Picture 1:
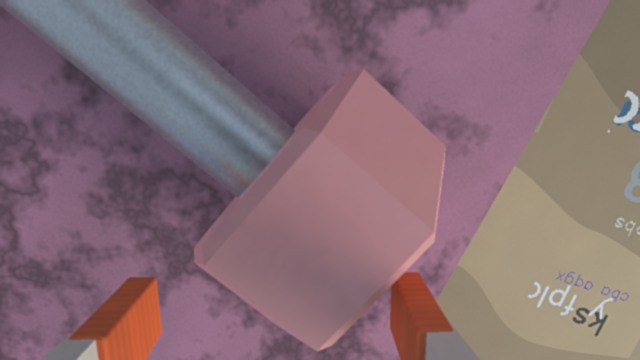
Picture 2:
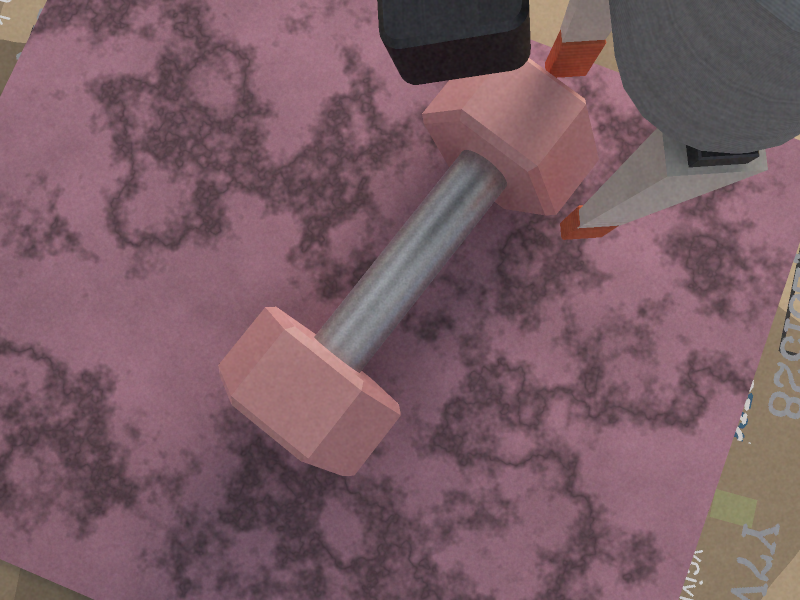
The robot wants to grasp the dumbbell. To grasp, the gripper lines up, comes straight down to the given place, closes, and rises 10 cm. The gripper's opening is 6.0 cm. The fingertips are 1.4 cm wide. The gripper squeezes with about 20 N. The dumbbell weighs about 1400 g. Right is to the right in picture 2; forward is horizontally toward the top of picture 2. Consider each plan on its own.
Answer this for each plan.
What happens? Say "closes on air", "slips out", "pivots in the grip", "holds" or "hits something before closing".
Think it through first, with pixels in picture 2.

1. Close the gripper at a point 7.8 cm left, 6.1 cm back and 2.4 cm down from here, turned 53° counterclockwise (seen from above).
Open fingertips: (325, 267) and (440, 342)
Their height above the table: 1.9 cm
Way in: clear.
The fingers overlap it by 2.4 cm from their tips.
Width at the pads: 2.5 cm
Once gripped, the pads press on it about 5° from head-on.
Weight: about 1400 g
Center of mass: (411, 260), 2.2 cm horizontally from the middle of where it's gripped
That's more twist than the pads can resist.
Answer: pivots in the grip

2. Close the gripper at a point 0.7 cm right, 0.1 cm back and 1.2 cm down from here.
Open fingertips: (575, 92) and (589, 229)
Their height above the table: 3.1 cm
Way in: clear.
The fingers overlap it by 3.0 cm from their tips.
They meet a corner or a slope.
That's too steep for friction to hold.
Answer: slips out
